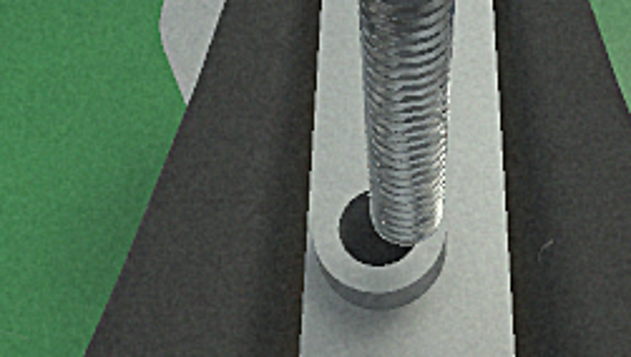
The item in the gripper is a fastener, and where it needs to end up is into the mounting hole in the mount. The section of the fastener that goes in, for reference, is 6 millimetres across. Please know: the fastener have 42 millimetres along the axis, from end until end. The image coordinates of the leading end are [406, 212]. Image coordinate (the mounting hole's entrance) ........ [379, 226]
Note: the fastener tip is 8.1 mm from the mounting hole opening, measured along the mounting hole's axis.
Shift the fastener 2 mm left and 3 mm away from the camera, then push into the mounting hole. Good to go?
No. Swing the fastener's back end 3° left and 3° towards the camera, pivoting on its leading end. Then make that move, and slide it straight in.

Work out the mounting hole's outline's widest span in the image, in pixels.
82

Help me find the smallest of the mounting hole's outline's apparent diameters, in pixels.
77

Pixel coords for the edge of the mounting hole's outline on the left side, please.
[338, 231]

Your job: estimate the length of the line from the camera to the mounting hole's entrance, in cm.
9.6 cm

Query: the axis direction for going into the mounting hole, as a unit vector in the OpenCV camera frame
[0.04, 0.61, 0.79]

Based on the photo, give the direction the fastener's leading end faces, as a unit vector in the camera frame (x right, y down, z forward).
[0.00, 0.66, 0.75]

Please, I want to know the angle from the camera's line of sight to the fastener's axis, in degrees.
27

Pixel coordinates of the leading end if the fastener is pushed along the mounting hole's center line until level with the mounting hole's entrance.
[409, 251]

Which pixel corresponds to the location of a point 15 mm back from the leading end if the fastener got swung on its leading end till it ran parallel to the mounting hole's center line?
[398, 123]
